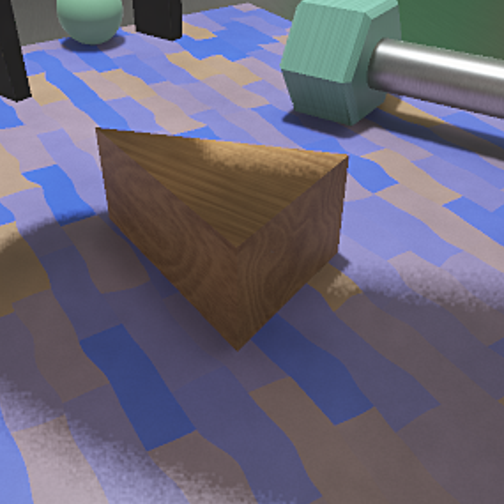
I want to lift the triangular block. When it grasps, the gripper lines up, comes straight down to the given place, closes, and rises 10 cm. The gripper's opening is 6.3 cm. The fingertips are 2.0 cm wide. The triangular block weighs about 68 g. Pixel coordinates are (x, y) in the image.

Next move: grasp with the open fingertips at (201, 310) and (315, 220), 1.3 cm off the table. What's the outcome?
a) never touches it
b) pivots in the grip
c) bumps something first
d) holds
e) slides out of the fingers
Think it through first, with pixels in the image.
Way in: a finger hits the triangular block at (314, 151).
Answer: c
